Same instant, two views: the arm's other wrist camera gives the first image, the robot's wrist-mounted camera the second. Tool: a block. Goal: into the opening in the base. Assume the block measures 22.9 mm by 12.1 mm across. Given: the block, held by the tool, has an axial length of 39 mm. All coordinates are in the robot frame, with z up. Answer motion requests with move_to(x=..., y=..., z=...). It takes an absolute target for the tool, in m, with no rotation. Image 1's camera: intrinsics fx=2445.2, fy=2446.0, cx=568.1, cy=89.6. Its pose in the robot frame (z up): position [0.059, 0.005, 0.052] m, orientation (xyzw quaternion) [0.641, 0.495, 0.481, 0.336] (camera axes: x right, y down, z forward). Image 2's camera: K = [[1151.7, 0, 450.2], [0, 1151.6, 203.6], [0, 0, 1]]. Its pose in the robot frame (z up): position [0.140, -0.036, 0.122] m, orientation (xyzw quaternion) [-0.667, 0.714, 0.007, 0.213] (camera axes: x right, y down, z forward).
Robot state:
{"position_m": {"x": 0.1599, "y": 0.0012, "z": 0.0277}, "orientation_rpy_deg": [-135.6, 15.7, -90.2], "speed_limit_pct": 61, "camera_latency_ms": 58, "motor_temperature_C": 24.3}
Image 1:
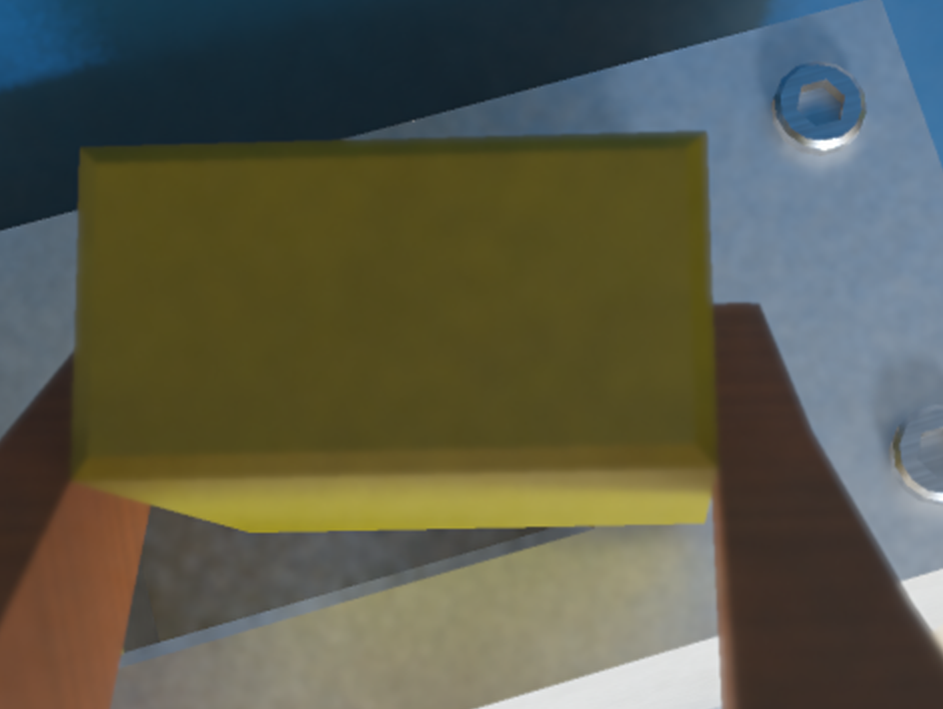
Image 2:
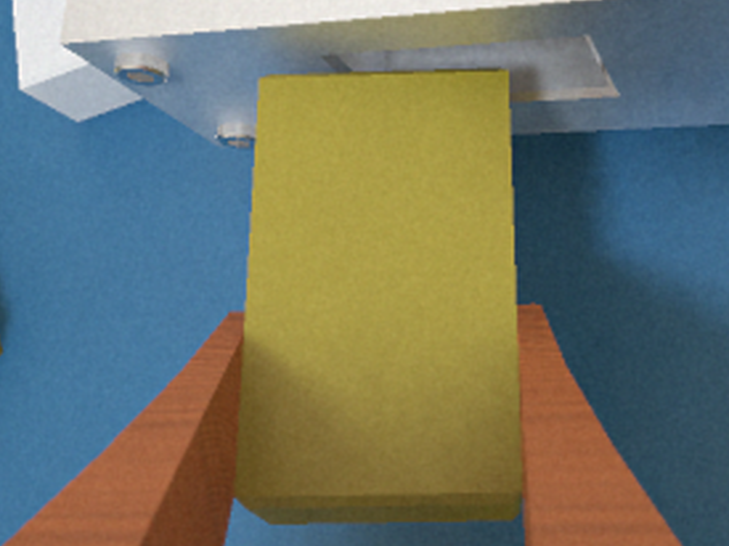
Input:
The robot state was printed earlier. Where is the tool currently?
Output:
{"x": 0.1599, "y": 0.0012, "z": 0.0277}
